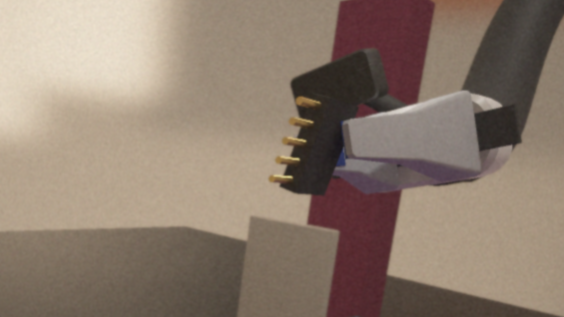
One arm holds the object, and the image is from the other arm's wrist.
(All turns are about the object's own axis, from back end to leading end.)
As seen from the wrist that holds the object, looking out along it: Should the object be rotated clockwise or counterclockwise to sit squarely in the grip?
clockwise
